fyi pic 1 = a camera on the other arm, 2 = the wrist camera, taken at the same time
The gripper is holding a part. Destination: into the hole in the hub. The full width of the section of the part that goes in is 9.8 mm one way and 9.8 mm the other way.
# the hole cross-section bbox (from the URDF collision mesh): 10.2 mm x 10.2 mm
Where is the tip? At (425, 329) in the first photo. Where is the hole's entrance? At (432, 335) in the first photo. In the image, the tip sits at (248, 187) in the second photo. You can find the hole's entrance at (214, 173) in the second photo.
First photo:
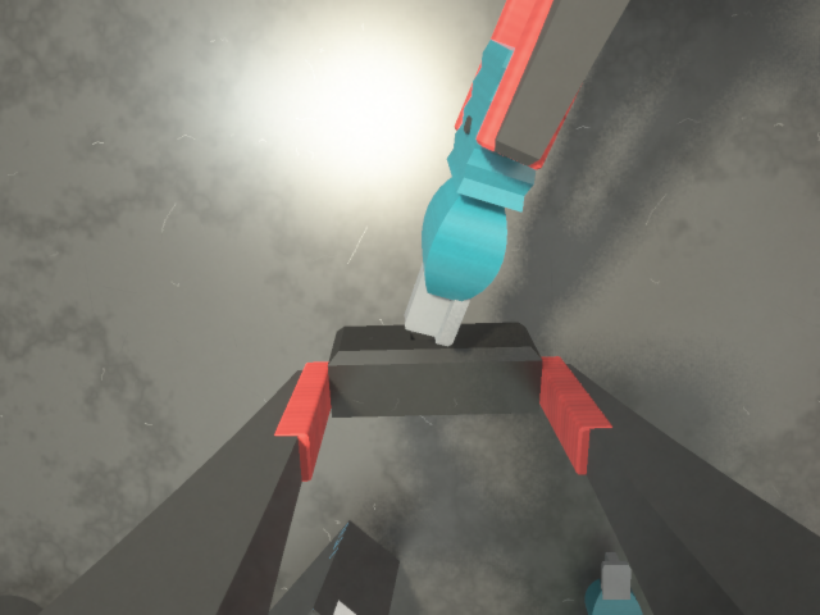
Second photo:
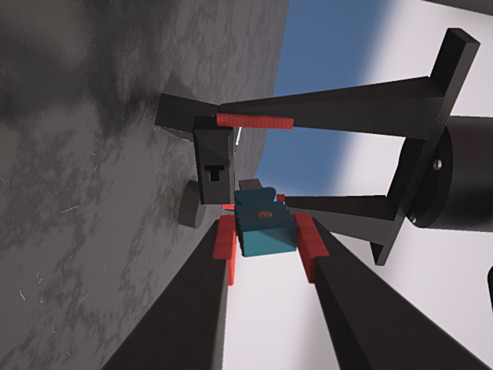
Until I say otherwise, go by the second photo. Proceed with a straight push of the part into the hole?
Not yet. Swing the part's back end 6 degrees to the left and 19 degrees further from the camera, pivoting on its tip. Move the part 17.7 mm to the left and 1.3 mm nearer to the camera. Then guide it straight in.
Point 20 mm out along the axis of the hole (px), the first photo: (431, 254)
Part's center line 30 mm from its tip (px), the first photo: (477, 192)
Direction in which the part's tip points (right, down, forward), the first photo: [-0.30, 0.83, 0.48]
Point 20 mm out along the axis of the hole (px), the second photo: (211, 199)
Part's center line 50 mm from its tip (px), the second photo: (268, 237)
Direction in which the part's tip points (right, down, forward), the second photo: [-0.14, -0.38, 0.91]
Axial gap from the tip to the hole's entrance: 9.0 mm
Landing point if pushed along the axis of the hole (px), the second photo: (248, 176)
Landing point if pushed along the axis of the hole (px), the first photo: (426, 368)
